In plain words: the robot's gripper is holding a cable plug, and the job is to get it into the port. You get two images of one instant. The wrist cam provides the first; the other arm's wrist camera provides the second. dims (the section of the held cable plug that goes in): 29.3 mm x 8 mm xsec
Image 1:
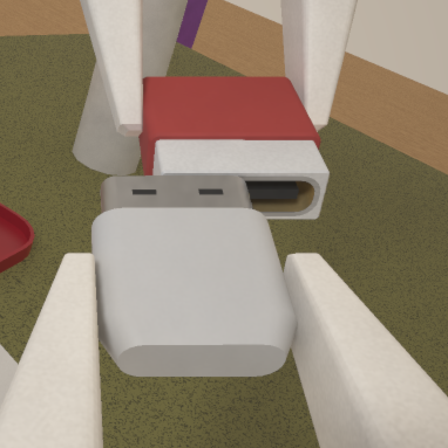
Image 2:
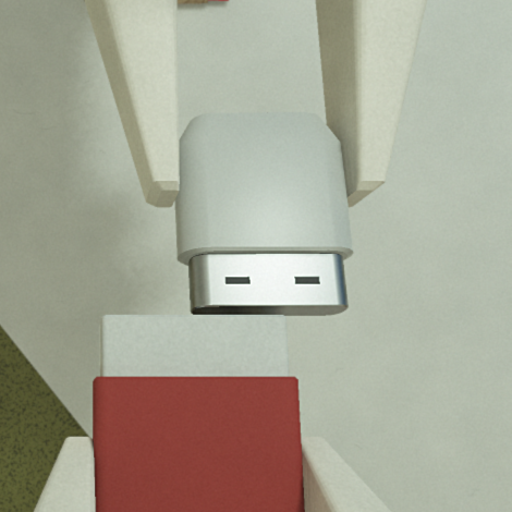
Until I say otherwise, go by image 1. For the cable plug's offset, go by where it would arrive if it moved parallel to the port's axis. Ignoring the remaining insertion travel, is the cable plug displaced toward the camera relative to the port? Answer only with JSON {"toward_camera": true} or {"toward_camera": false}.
{"toward_camera": true}
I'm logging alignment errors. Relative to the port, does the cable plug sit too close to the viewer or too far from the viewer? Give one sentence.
It sits too close to the viewer.
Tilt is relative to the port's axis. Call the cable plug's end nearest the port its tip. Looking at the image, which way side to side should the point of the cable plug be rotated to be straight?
Left
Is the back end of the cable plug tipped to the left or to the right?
left
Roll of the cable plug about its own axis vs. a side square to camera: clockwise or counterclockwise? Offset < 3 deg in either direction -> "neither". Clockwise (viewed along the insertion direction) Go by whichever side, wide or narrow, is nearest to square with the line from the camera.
clockwise
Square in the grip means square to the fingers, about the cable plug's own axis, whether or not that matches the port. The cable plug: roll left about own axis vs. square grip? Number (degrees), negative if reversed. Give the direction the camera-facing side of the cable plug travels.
0
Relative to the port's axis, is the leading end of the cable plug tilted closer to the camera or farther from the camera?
closer
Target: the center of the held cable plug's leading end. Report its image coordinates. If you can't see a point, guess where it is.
(172, 189)
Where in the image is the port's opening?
(242, 196)
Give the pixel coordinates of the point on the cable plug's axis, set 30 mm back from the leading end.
(193, 312)
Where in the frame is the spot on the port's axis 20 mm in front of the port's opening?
(264, 265)
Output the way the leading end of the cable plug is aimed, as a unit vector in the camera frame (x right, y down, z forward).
[0.00, -0.63, 0.77]
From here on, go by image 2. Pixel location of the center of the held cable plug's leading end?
(268, 311)
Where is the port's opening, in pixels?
(189, 319)
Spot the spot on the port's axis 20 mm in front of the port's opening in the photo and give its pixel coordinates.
(186, 219)
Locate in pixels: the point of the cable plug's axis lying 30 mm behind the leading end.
(257, 166)
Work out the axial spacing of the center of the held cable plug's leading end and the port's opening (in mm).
1.2 mm
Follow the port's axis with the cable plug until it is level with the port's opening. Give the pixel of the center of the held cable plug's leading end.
(268, 317)
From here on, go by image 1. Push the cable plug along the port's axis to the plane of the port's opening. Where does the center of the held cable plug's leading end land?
(172, 185)
